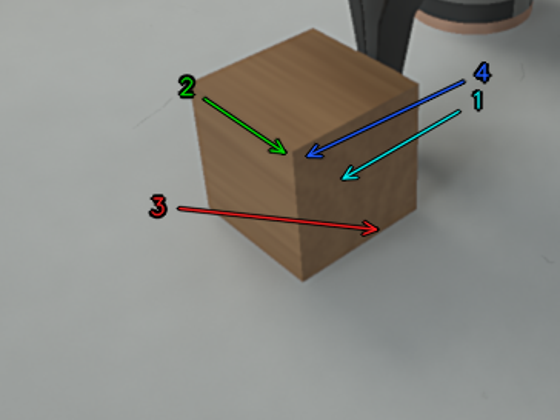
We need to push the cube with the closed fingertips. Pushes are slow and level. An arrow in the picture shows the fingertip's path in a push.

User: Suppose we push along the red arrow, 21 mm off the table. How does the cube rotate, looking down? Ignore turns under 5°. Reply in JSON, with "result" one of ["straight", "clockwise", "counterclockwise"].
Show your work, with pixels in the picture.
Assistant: The push goes from [179, 208] to [376, 229].
In the picture, it goes mostly right.
The center of mass is at [308, 149].
The push's line passes below the center of mass.
Pushing right, below the center of mass, turns it counterclockwise.
Answer: {"result": "counterclockwise"}
